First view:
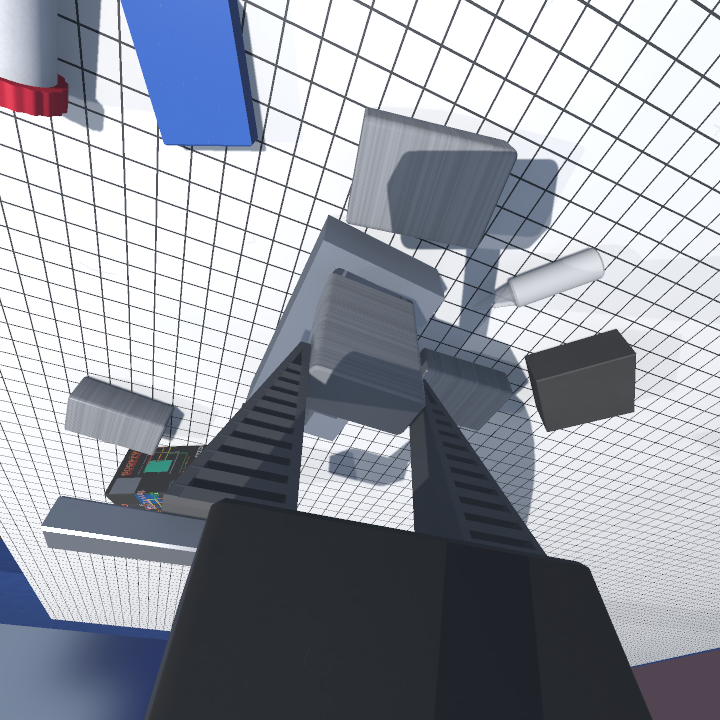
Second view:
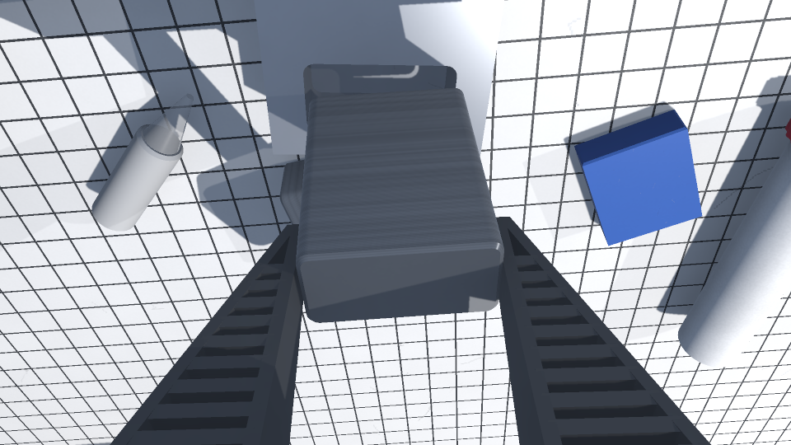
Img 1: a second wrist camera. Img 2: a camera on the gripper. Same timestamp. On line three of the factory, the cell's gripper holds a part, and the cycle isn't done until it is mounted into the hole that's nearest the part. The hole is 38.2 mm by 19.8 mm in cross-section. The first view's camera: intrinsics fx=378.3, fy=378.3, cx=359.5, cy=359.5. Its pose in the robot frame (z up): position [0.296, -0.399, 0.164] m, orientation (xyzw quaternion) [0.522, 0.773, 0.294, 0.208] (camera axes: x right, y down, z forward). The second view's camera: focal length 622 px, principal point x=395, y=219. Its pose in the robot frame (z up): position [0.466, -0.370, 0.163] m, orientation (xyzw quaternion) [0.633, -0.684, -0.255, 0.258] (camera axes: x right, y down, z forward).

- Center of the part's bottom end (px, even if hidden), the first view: x=365, y=305
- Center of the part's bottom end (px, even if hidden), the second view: x=388, y=123
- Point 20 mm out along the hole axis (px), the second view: x=381, y=145
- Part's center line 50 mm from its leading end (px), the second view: x=400, y=269
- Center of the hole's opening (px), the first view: x=366, y=302
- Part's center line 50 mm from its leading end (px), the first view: x=360, y=394
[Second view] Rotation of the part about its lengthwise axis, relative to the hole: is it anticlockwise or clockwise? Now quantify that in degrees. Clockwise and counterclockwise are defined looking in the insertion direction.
Anticlockwise, 4 degrees
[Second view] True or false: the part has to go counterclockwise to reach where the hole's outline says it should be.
False.
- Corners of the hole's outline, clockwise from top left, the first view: x=336, y=265, x=416, y=302, x=393, y=334, x=317, y=302
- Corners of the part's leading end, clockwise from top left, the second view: x=312, y=98, x=460, y=88, x=458, y=147, x=320, y=156
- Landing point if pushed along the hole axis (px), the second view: x=387, y=108
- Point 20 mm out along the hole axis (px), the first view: x=366, y=330
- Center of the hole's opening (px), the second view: x=380, y=99
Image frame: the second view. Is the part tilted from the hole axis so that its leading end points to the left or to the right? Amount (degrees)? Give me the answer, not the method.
Left, 1 degree
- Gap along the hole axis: 7 mm
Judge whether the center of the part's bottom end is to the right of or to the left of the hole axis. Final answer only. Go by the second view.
Right
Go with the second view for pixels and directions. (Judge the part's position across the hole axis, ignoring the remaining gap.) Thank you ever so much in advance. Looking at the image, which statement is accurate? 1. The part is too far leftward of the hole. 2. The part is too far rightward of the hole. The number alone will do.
2
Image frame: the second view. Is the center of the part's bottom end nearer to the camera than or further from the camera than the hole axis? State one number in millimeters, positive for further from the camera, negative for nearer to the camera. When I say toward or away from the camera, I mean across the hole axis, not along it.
3
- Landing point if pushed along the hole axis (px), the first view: x=365, y=296
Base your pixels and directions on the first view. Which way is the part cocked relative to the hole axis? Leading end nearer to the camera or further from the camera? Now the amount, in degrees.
0 degrees
